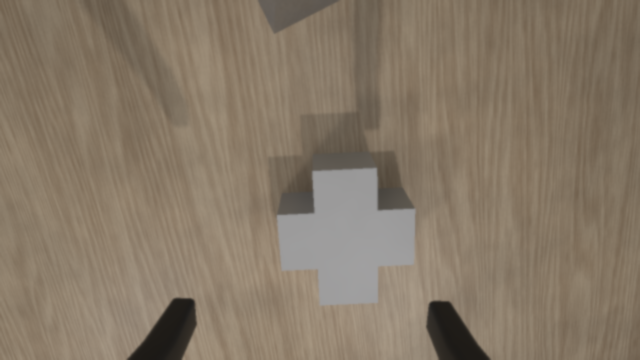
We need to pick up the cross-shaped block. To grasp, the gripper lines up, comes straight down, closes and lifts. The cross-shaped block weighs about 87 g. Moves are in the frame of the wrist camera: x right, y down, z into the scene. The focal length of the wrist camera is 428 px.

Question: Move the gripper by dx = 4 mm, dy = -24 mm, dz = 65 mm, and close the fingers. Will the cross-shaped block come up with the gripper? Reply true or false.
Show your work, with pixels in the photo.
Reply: Open fingertips: (241, 225) and (403, 228)
Their height above the table: 17 mm
Way in: a finger hits the cross-shaped block at (413, 228).
Answer: false

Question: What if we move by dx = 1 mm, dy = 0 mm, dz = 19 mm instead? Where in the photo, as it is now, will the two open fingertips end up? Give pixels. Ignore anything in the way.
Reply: (211, 298) and (416, 301)

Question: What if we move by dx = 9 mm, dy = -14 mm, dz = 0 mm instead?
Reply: (222, 273) and (453, 276)

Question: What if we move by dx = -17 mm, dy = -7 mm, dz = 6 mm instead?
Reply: (154, 288) and (377, 291)

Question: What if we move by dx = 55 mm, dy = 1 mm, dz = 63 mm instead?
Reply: (341, 275) and (504, 277)

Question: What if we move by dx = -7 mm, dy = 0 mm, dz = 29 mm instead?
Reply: (200, 292) and (394, 294)

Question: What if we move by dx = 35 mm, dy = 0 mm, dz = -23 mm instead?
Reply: (290, 336) and (561, 339)

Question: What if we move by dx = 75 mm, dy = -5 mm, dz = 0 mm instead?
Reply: (405, 299) and (635, 302)

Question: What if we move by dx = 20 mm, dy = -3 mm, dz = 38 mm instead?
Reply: (264, 279) and (449, 281)
